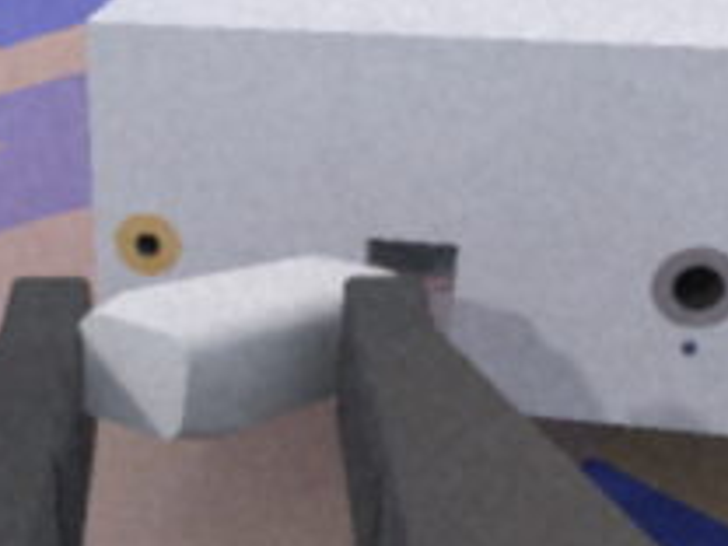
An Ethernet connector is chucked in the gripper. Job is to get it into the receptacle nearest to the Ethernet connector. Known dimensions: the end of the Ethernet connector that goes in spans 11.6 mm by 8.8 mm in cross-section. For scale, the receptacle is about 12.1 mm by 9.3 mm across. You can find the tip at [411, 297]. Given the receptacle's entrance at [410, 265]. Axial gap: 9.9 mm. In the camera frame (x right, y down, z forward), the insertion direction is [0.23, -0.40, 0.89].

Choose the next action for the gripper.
Tilt the Ethernet connector's rear end 26 degrees right and 12 degrees away from the camera, pivoting on its tip. Shift the Ethernet connector 1 mm left. Then slide it straight in.
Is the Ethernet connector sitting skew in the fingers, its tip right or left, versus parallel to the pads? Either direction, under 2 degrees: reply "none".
Right
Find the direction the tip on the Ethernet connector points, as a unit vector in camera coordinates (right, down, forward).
[0.61, -0.11, 0.78]
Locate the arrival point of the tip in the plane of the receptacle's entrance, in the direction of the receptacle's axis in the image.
[416, 265]
